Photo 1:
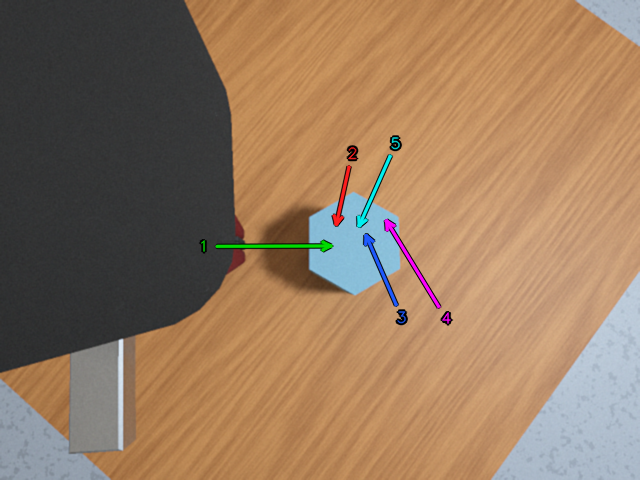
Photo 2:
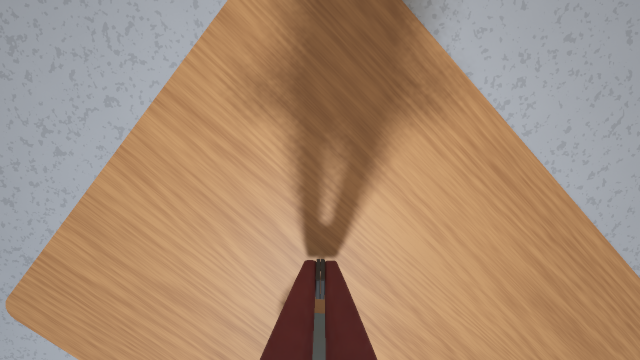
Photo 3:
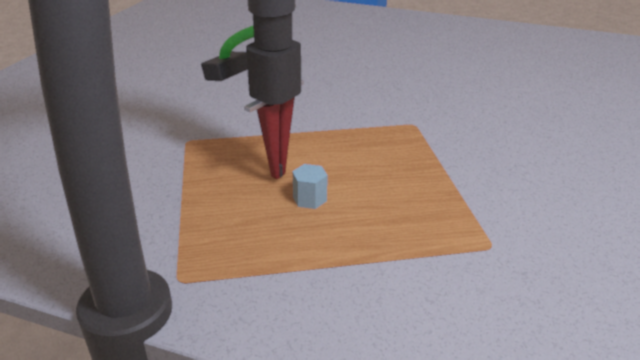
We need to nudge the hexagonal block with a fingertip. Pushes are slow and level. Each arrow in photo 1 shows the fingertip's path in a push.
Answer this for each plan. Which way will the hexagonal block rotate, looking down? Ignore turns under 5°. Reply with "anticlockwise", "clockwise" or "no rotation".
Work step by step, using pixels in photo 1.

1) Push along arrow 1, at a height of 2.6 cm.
Center of mass: (350, 247)
Path: (217, 246) to (330, 245)
The line of the push goes through the center of mass.
That leaves almost no lever to turn it.
Answer: no rotation
